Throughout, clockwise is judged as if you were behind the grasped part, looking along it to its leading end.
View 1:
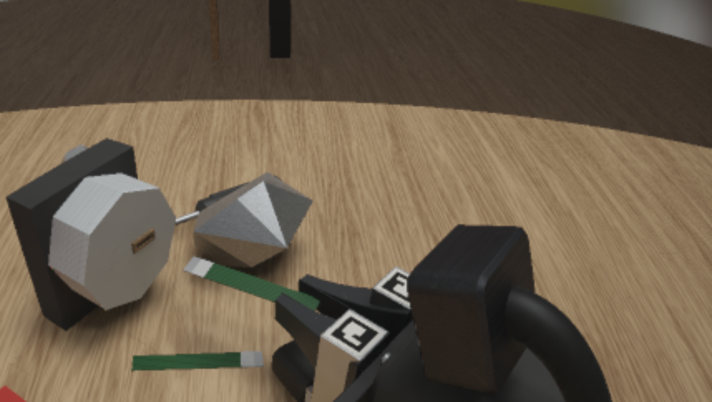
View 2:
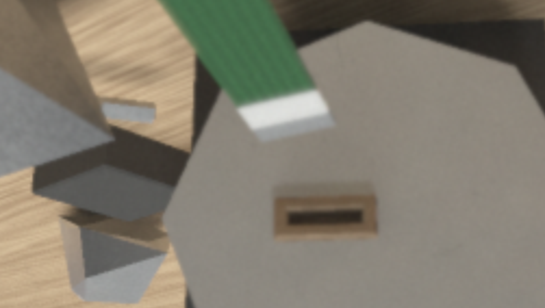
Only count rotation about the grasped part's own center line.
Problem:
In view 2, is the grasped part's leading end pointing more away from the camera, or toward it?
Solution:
away

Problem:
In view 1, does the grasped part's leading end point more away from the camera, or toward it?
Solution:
away
